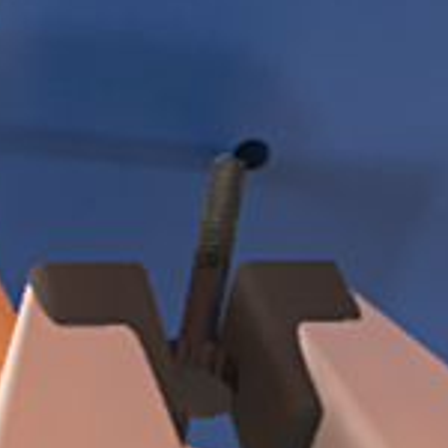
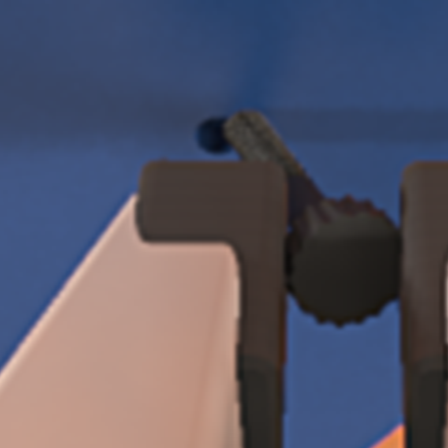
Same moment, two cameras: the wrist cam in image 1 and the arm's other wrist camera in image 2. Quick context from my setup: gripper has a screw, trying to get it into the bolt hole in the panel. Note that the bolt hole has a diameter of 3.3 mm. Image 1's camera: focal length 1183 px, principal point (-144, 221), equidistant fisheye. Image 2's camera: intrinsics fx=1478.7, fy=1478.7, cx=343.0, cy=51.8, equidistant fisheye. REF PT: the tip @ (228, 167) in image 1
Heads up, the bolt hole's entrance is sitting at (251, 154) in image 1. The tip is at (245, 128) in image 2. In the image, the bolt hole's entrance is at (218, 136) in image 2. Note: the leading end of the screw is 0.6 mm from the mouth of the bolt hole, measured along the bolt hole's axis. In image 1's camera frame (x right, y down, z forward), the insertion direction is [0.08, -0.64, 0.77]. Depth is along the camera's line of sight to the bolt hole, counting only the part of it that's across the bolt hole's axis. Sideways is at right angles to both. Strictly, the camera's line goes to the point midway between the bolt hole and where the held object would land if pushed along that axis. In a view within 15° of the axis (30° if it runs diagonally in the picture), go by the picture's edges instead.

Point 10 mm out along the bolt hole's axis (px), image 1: (275, 233)
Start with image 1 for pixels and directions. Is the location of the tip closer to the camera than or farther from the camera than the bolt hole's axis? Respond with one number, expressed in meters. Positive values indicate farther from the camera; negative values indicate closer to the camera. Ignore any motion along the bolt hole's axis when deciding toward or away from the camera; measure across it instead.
0.0001
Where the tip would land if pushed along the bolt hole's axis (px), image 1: (227, 163)
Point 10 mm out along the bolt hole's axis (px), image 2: (219, 227)
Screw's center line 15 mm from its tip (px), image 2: (312, 218)
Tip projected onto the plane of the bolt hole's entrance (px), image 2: (245, 123)
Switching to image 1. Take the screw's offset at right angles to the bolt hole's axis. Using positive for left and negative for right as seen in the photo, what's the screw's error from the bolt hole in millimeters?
+2.1 mm
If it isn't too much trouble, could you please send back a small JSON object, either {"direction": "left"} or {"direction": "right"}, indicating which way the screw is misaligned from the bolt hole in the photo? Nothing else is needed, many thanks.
{"direction": "left"}
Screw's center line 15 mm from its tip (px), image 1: (202, 314)
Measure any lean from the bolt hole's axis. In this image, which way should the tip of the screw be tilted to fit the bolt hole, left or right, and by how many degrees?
Left, 19 degrees
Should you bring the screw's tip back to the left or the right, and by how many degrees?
The left, 19°
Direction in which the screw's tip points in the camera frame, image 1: [0.32, -0.76, 0.57]
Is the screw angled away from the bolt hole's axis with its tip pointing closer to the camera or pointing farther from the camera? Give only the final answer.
Closer
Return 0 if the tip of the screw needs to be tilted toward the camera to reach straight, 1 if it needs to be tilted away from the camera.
1
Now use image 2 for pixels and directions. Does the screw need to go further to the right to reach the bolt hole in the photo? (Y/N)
N
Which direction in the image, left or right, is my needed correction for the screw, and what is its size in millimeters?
Left, 1.9 mm
